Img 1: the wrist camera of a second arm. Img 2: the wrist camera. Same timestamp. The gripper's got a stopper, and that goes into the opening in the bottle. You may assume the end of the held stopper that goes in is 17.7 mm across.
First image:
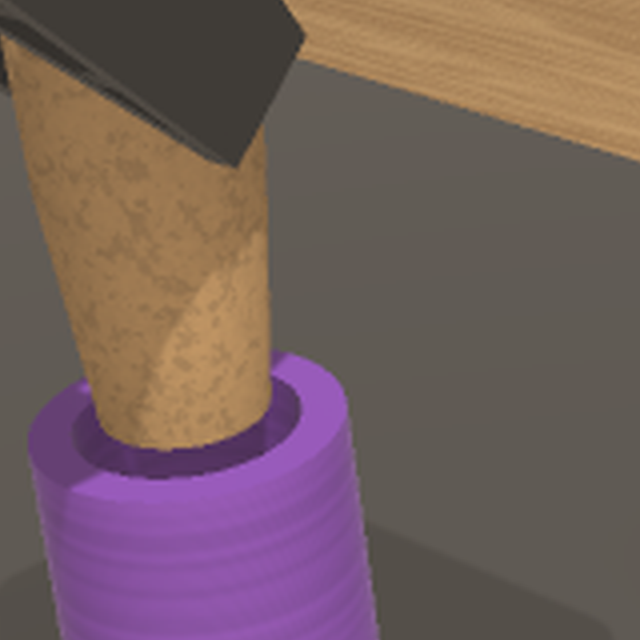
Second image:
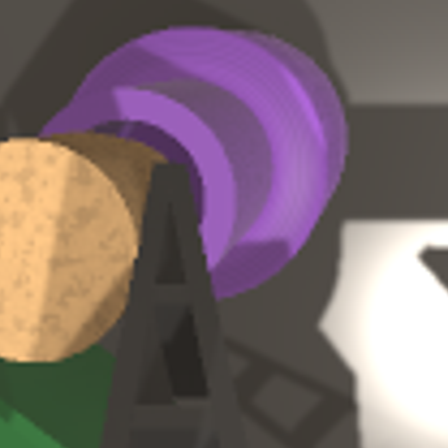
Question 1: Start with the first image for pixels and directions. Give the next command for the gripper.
It's lined up and straight, so slide it straight in.
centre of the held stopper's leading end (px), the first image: (184,405)
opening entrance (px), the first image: (185,420)
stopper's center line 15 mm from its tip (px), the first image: (157,229)
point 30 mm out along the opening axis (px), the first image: (129,59)
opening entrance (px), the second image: (125,199)
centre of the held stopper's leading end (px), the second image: (123,200)
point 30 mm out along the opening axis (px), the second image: (59,235)
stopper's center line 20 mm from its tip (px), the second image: (82,222)
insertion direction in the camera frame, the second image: [0.00, -0.14, 0.99]
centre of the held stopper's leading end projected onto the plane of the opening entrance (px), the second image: (125,198)
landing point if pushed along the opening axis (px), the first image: (186,419)
